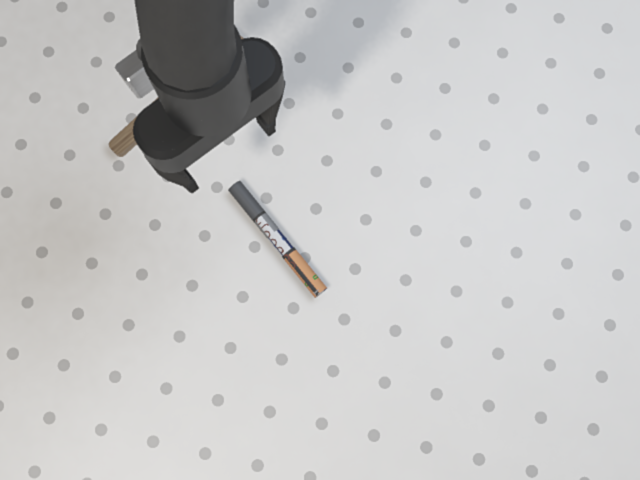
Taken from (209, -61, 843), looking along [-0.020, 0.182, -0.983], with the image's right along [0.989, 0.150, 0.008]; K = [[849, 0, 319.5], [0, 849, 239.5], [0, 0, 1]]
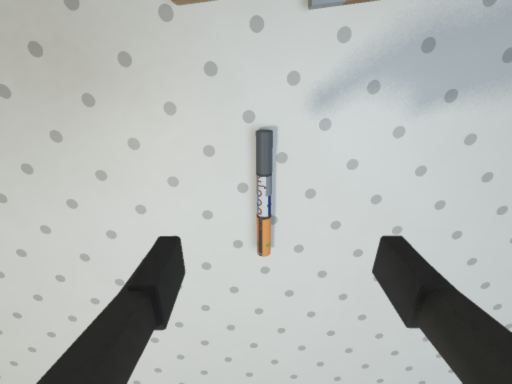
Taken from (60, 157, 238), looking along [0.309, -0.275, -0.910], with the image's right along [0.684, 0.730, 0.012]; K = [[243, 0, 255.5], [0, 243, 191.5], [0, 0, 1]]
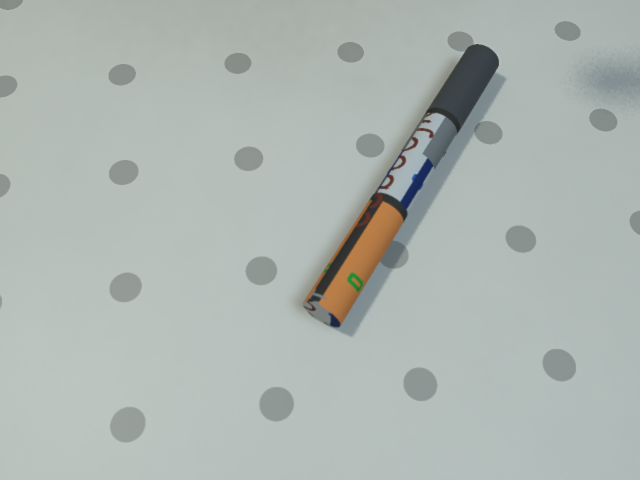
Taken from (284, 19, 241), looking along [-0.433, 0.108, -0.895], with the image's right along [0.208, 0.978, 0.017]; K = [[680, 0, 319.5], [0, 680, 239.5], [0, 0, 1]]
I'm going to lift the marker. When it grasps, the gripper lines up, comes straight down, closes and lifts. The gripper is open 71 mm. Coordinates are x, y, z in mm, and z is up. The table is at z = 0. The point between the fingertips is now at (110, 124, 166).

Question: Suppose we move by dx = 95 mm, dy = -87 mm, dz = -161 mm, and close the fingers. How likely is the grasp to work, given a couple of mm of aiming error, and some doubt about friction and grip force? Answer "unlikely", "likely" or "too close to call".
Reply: likely

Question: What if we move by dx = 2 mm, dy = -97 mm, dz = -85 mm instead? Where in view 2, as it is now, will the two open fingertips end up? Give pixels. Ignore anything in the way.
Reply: (134, 254) and (223, 254)

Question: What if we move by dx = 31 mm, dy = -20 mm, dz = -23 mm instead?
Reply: (215, 283) and (353, 282)

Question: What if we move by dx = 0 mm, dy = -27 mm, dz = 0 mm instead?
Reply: (140, 292) and (317, 291)

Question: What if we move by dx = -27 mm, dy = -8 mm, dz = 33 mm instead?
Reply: (26, 298) and (346, 296)

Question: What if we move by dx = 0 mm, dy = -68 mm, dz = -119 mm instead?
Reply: (168, 210) and (248, 210)

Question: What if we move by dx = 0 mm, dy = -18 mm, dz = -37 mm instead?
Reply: (179, 228) and (313, 228)

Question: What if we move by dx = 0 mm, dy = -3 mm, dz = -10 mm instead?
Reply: (185, 242) and (357, 241)

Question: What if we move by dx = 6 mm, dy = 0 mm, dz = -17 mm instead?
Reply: (202, 237) and (363, 237)
